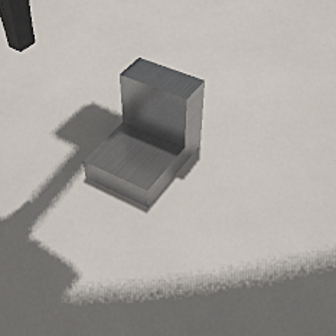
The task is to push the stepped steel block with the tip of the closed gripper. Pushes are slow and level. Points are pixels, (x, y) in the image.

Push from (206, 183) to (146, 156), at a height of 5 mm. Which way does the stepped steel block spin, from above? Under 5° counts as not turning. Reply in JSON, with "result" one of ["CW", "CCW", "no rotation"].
{"result": "CW"}
